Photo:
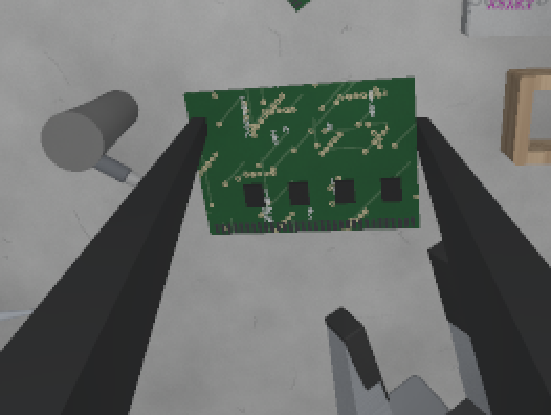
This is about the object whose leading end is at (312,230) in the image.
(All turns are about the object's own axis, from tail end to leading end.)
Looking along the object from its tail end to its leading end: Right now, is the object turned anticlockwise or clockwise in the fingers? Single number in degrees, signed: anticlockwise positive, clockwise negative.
-6
